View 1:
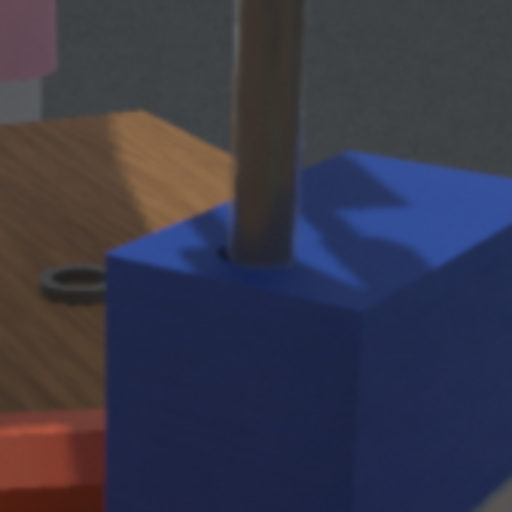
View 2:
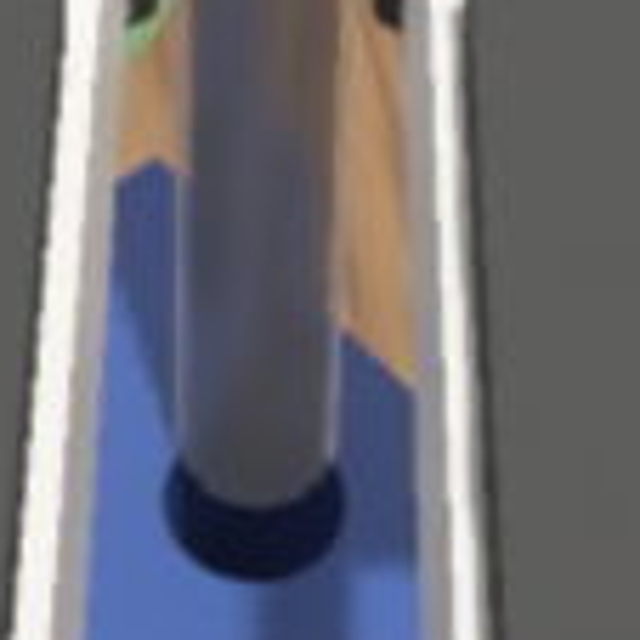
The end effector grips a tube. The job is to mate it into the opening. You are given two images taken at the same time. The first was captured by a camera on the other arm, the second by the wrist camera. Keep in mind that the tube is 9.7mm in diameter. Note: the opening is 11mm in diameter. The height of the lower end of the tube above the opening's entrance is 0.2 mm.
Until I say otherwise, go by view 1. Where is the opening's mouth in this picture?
(255, 253)
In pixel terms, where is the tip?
(262, 260)
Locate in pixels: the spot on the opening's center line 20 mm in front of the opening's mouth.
(258, 115)
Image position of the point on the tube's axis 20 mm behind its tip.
(267, 120)
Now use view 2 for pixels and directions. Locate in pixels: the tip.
(256, 442)
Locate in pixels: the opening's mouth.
(254, 500)
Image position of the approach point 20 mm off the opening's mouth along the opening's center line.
(262, 269)
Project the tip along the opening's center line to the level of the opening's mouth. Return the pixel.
(256, 444)
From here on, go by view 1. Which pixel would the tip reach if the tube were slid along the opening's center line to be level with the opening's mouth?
(262, 261)
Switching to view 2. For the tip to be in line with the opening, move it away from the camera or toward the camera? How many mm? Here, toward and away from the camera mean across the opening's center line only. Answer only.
4 mm toward
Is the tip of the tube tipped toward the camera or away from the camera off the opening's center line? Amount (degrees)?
0°
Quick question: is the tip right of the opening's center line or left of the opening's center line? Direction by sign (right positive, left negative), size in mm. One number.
0
